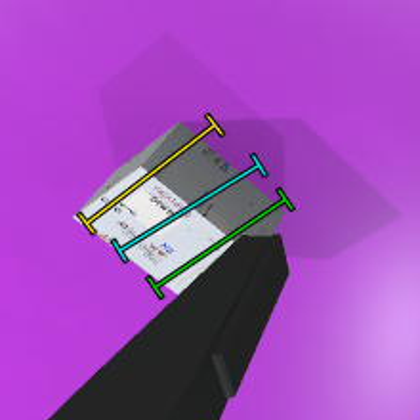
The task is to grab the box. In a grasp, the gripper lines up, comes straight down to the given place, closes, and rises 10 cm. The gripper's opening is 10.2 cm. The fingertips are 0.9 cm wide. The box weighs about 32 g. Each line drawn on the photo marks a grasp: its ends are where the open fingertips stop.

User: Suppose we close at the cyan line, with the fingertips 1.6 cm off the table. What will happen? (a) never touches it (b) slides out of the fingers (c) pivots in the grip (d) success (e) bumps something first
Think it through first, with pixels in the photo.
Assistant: Open fingertips: (119, 250) and (259, 165)
Way in: clear.
The fingers overlap it by 2.1 cm from their tips.
Width at the pads: 5.0 cm
Once gripped, the pads press on it head-on.
Weight: about 32 g
Center of mass: (185, 214), 0.1 cm horizontally from the middle of where it's gripped
The pads can hold that.
Answer: d
